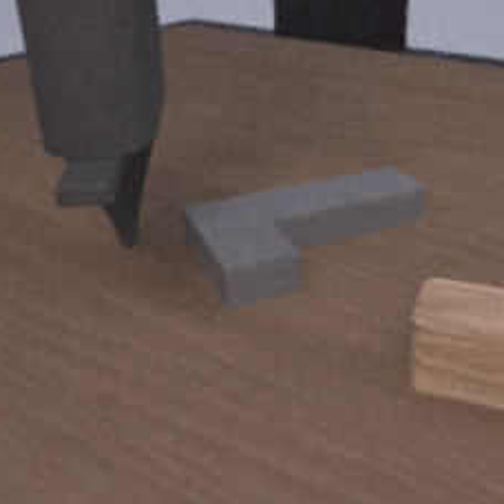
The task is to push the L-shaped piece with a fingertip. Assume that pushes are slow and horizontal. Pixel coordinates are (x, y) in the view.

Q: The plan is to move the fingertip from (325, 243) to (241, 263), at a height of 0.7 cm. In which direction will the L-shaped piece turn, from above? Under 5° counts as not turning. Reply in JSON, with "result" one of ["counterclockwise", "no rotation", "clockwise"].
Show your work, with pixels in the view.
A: In the view, it goes mostly left.
The center of mass is at (298, 223).
The push's line passes below the center of mass.
Pushing left, below the center of mass, turns it clockwise.
Answer: {"result": "clockwise"}
